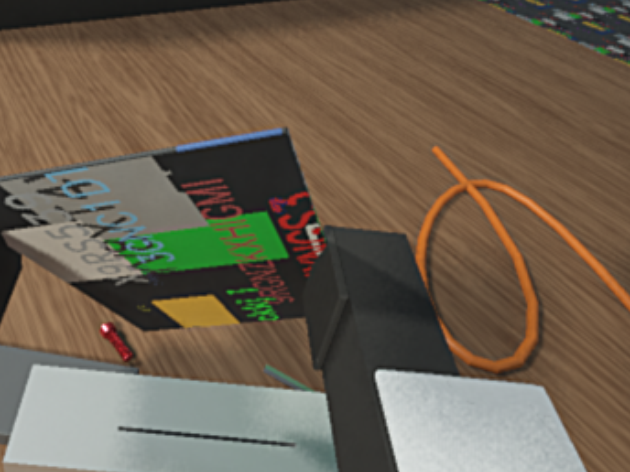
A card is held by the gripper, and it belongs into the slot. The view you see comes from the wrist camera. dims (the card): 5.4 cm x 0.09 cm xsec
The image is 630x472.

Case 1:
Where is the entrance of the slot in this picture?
(207, 436)
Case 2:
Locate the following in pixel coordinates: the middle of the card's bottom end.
(241, 321)
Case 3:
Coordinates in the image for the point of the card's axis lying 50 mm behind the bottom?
(178, 254)
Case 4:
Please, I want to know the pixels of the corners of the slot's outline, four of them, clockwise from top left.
(121, 426), (292, 442), (293, 447), (121, 430)
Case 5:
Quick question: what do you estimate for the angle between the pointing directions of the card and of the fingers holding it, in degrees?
66°
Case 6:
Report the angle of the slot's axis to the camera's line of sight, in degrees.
30°
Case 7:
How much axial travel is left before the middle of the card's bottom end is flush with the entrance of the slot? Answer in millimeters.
51.7 mm
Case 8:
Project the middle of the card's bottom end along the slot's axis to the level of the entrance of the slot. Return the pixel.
(216, 431)
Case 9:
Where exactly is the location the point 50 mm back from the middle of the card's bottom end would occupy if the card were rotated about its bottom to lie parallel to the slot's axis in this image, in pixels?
(277, 166)
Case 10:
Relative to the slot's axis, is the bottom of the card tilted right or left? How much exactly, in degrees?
right, 17°
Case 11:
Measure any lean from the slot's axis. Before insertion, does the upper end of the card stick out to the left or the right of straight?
left
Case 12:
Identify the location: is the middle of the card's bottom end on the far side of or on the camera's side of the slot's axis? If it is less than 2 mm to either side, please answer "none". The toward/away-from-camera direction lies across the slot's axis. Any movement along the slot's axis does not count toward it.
far side
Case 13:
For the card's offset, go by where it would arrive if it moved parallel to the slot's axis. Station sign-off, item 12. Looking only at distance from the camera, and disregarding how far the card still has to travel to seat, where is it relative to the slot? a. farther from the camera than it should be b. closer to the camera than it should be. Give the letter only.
a
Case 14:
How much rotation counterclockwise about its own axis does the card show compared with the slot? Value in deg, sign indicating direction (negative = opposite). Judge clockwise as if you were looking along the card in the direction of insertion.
0
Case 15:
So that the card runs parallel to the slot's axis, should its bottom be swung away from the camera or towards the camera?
towards
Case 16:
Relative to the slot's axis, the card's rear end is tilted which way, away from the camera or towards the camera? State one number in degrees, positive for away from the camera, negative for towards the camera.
-29
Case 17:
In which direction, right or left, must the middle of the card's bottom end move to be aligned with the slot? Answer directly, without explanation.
left
